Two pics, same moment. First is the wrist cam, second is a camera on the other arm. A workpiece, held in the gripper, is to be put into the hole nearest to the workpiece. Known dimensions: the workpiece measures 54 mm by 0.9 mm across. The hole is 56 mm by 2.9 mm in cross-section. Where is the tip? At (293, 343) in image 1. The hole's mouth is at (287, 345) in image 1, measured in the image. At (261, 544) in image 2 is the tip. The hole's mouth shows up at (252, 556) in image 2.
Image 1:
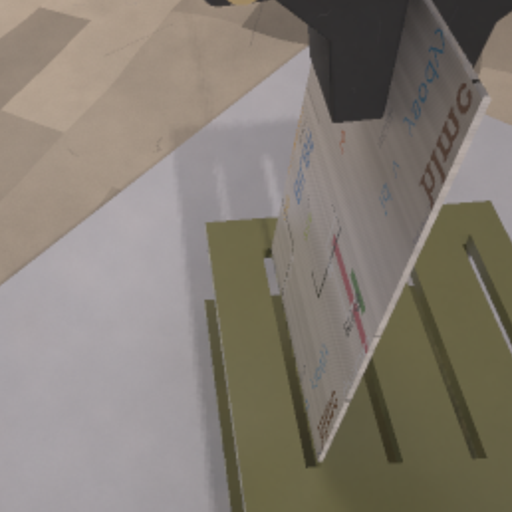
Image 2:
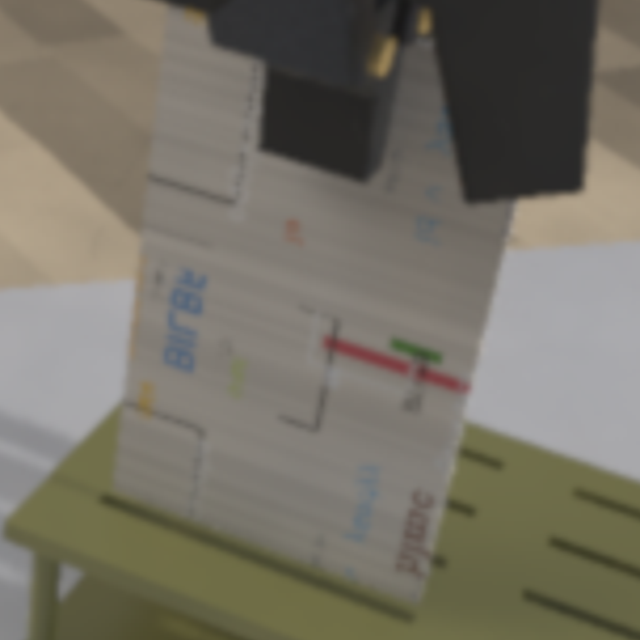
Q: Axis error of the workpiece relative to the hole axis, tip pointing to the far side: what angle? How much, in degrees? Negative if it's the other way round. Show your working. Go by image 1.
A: Tip at (293, 343)
50 mm back along its center line: (344, 175)
If it were straight, that would be at (325, 179)
The difference has a component of 6.6 px to the far side
At about 4.26 px/mm, that's 6.6 / 4.26 = 1.5 mm
Its back end leans asin(1.5 / 50) = 2° that way, so its tip points to the near side
Answer: -2
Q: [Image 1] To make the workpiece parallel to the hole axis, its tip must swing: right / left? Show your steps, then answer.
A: Tip at (293, 343)
50 mm back along its center line: (344, 175)
If it were straight, that would be at (325, 179)
The difference has a component of 17.5 px right
At about 6.39 px/mm, that's 17.5 / 6.39 = 2.7 mm
Its back end leans asin(2.7 / 50) = 3° that way, so its tip points left
Answer: Right
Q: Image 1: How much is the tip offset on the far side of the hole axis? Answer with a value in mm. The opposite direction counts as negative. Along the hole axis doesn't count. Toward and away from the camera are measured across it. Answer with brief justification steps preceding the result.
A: Image 1: tip at (293, 343), hole at (287, 345)
Image 2: tip at (261, 544), hole at (252, 556)
Let g be the gap along the axis, d the offset away from image 1's camera, and s the offset to the right in image 1
s ≈ 1.2 mm
In image 1 it looks 0.7 mm out along the axis: 0.54 g + 0.84 d - 0.01 s = 0.7
In image 2 it looks 2.1 mm out along the axis: 0.77 g + 0.38 d + 0.51 s = 2.1
Solving: g = 2.2 mm, d = -0.6 mm
Answer: -0.6
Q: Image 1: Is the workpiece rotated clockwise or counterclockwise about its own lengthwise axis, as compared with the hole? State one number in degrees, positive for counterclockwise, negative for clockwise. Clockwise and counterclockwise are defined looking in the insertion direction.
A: 0
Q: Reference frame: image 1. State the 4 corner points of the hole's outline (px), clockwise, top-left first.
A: (261, 249), (273, 248), (320, 467), (306, 467)
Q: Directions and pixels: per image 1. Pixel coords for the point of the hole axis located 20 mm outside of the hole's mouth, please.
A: (297, 291)
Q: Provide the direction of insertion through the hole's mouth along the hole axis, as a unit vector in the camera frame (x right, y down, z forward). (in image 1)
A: [0.10, 0.64, 0.76]
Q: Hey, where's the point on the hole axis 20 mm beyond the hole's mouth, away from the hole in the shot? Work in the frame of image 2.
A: (268, 457)
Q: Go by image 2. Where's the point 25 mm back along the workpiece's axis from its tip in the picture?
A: (284, 413)
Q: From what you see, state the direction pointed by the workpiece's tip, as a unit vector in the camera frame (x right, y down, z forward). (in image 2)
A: [-0.11, 0.82, 0.56]
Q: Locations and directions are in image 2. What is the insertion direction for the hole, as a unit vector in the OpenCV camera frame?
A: [-0.10, 0.79, 0.61]
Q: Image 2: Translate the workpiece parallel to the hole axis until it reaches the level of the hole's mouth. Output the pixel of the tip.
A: (259, 555)
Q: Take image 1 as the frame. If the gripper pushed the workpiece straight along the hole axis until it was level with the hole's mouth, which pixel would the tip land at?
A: (292, 348)
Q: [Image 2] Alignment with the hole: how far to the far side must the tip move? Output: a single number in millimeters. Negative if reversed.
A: -0.6
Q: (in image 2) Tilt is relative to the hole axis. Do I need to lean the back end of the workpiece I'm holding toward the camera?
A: Yes.
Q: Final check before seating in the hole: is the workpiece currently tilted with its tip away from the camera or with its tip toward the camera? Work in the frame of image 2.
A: It is tilted with its tip 4° toward the camera.
